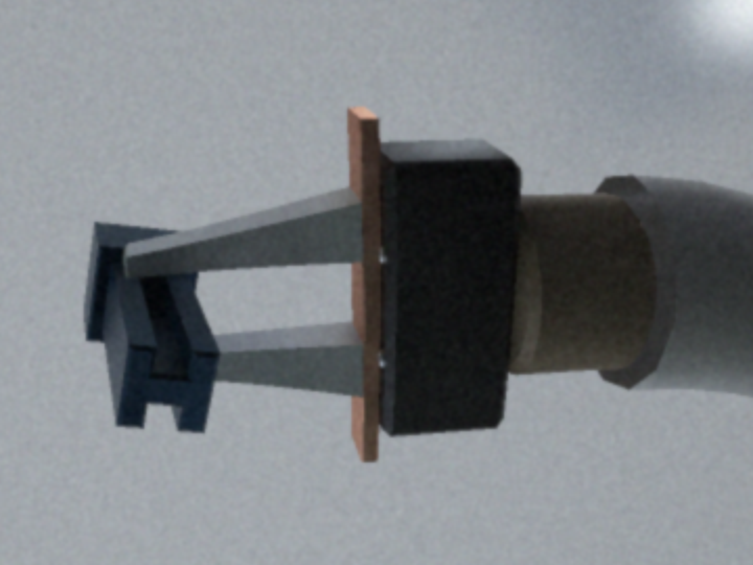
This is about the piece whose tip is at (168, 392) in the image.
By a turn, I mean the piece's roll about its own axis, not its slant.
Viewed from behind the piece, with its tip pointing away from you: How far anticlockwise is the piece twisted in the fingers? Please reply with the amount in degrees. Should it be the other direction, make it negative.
+15
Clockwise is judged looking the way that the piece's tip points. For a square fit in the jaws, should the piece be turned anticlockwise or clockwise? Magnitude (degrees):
15° clockwise
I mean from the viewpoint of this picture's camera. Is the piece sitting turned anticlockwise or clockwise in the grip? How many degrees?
15° clockwise
